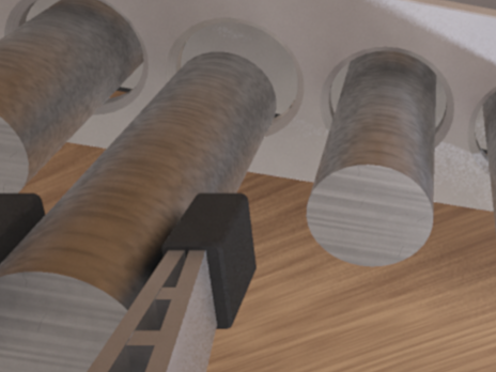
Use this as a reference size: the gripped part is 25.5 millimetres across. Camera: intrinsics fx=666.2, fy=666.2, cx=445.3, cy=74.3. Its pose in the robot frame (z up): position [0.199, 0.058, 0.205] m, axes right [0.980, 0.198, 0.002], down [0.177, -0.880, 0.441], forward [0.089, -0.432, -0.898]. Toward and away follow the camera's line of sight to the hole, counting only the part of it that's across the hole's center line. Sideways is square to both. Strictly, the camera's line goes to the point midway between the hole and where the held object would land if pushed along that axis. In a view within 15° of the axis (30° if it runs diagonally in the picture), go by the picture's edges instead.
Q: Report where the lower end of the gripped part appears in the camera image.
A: (224, 99)

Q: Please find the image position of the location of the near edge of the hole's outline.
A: (264, 35)

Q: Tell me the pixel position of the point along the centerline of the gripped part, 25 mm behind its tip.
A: (189, 150)

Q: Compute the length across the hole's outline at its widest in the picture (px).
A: 126

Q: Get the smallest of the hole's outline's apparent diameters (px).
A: 104

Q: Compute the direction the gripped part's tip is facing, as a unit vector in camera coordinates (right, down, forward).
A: [0.00, -0.40, 0.92]

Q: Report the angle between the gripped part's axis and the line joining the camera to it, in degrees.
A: 31

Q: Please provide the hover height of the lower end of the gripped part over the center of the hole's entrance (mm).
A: 7.8

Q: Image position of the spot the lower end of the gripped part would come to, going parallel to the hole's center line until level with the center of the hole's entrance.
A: (233, 85)

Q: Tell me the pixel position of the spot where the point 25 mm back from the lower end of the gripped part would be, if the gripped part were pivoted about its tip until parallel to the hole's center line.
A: (190, 155)

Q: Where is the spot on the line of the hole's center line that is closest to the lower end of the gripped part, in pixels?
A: (226, 95)

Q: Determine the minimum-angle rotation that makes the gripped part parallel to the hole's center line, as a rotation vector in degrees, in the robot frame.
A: [2, 0, 0]

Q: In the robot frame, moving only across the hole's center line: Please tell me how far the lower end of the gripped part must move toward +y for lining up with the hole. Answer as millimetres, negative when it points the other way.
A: 1.1

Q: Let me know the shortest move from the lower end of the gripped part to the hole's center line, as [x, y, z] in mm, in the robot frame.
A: [0.4, 1.1, 0.0]

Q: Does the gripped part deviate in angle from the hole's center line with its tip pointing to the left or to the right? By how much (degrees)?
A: 1° right

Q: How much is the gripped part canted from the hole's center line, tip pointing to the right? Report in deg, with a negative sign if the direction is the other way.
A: 1

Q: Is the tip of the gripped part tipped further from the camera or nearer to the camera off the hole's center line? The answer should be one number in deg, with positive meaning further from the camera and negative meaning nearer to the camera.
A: 2

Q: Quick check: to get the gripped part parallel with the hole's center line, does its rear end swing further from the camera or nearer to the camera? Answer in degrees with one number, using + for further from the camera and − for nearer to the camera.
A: 2

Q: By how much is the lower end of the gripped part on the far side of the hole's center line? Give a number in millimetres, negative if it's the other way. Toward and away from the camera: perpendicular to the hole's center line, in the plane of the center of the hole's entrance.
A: 1.1
